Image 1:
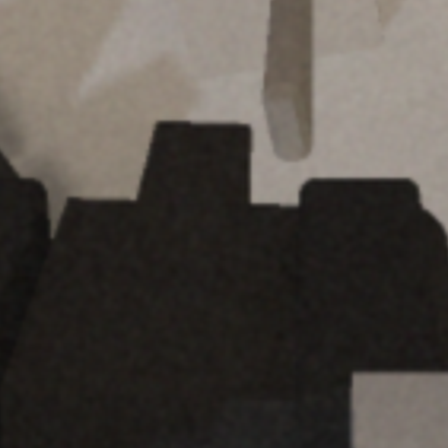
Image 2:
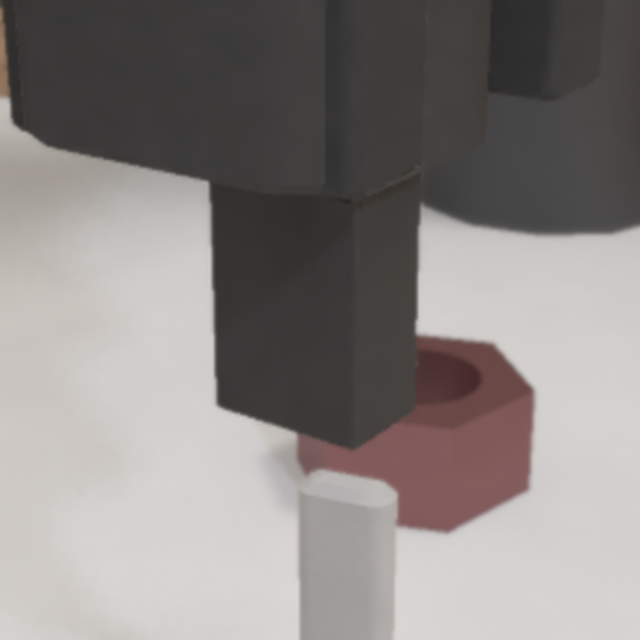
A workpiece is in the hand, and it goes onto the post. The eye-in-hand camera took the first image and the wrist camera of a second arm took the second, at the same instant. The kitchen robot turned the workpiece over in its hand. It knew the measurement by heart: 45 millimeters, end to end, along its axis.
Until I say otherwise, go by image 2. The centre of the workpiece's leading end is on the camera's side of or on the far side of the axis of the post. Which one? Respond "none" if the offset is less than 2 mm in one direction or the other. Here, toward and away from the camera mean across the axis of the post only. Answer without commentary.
Camera's side
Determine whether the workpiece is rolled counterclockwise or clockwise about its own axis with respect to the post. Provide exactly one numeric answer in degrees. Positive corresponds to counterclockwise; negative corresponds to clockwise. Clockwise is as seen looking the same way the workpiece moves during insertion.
-13.1
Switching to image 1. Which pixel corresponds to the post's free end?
(287, 126)
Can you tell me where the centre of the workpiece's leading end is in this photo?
(203, 187)
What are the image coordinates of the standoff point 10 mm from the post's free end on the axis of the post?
(285, 172)
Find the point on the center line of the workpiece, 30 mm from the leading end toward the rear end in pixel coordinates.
(172, 378)
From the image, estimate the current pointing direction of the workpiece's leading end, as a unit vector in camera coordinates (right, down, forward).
[0.00, -0.42, 0.91]
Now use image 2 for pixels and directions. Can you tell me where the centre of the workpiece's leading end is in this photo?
(315, 409)
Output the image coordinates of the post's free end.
(347, 480)
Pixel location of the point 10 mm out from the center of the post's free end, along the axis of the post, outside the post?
(348, 369)
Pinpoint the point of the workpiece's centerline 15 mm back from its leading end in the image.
(314, 220)
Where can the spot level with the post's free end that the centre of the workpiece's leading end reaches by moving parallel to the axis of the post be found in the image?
(315, 523)
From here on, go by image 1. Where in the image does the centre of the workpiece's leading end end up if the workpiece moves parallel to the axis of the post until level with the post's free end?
(210, 142)
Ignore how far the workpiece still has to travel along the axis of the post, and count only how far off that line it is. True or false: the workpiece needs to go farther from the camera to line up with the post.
False
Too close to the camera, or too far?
Too far.
